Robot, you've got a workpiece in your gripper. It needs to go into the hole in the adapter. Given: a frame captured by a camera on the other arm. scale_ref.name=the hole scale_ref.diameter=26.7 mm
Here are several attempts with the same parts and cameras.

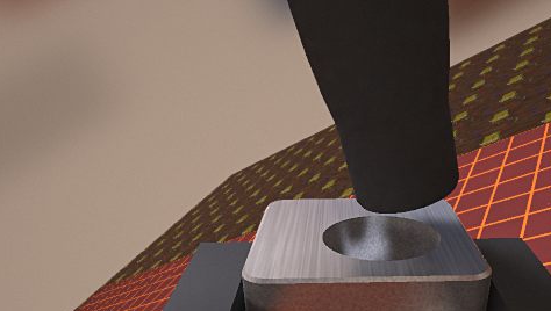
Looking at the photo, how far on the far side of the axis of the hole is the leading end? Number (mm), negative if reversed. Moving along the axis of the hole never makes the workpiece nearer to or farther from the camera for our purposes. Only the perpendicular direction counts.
+5
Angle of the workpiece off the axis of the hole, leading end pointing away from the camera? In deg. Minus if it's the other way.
+6
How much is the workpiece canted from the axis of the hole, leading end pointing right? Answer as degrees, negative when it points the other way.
+14
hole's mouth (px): (380, 235)

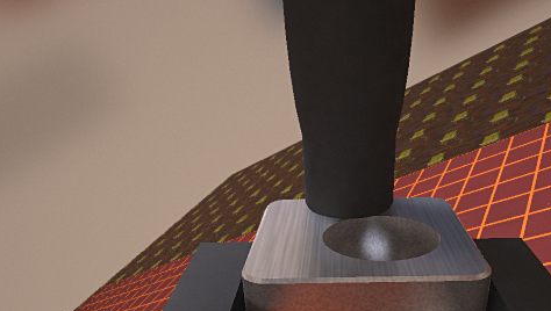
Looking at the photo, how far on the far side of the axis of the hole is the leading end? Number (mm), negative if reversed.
+22
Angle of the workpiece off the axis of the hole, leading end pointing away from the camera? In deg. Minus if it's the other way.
+1
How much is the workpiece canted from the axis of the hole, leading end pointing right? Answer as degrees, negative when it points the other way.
0
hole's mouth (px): (380, 235)

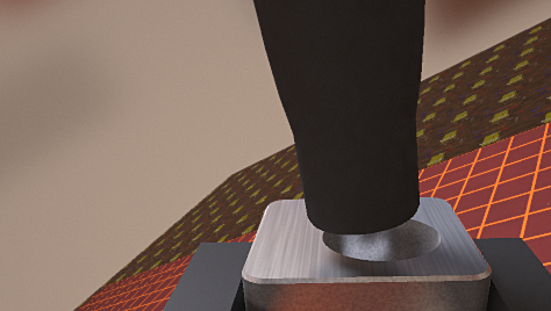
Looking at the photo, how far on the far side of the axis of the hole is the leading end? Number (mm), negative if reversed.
-6
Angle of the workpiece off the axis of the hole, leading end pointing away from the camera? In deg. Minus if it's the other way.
+3
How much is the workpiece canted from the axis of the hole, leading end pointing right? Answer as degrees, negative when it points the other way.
+6
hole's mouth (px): (380, 235)

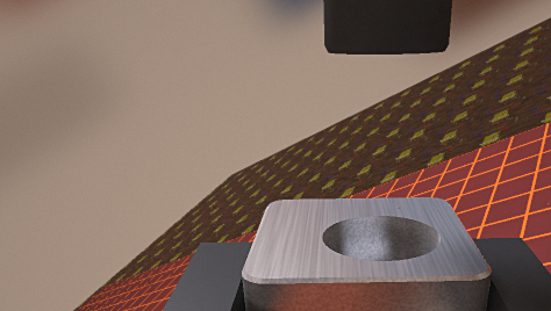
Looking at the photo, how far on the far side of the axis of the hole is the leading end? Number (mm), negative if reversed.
0
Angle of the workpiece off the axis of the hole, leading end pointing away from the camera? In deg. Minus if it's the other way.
0
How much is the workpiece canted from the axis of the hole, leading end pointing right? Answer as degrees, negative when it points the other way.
0
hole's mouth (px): (380, 235)

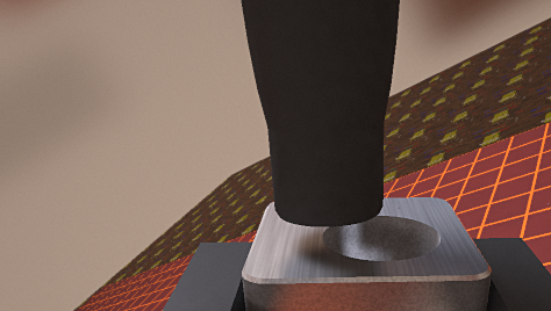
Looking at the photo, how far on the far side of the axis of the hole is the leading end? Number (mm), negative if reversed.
-2
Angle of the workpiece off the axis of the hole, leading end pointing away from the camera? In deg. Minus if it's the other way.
-2
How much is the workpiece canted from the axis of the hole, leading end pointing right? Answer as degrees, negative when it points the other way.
+1
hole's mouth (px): (380, 235)

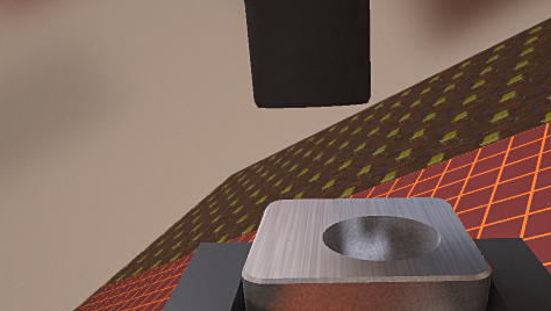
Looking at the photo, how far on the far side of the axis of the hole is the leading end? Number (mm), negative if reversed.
+1
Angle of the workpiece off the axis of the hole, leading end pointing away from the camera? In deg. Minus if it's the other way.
-5
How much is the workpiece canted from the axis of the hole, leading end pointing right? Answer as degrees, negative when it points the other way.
+1
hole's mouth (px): (380, 235)

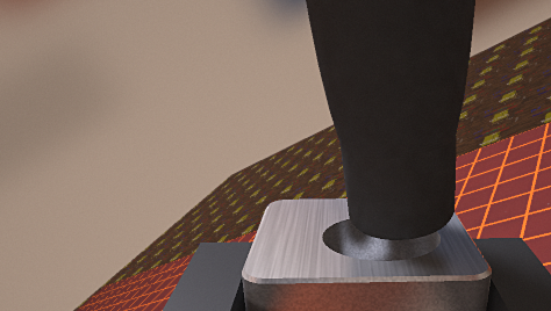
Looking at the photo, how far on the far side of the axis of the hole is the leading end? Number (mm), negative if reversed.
+2
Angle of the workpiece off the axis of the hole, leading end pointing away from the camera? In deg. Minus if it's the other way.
+9
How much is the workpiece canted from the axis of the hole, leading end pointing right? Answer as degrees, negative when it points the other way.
+5
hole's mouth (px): (380, 235)

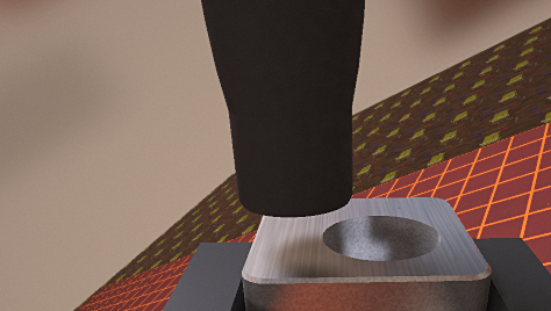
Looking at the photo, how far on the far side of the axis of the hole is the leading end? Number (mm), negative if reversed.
-5
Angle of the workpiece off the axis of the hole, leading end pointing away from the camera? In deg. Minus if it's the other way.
0
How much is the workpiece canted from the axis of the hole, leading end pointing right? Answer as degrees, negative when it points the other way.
0
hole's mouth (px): (380, 235)
